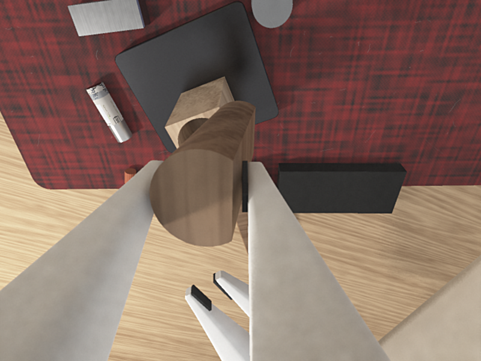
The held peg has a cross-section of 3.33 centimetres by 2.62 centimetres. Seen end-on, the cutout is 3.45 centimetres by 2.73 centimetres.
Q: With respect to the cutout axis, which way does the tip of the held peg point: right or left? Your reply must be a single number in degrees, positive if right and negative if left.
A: 8

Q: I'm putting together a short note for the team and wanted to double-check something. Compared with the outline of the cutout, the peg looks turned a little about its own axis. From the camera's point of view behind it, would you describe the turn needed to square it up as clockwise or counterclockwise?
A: Counterclockwise

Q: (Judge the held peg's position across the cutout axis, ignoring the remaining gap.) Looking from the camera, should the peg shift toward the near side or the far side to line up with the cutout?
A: Far side

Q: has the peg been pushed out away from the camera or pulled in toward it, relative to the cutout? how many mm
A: pulled in toward the camera, 18.0 mm

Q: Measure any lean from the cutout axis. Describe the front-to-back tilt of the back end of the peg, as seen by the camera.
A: Leaning toward the camera
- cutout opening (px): (204, 142)
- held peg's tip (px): (238, 129)
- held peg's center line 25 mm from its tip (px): (233, 139)
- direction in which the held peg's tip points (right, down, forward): [0.11, -0.38, 0.92]
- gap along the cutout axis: 10.5 mm
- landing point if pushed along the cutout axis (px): (239, 121)
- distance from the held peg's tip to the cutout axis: 27.2 mm
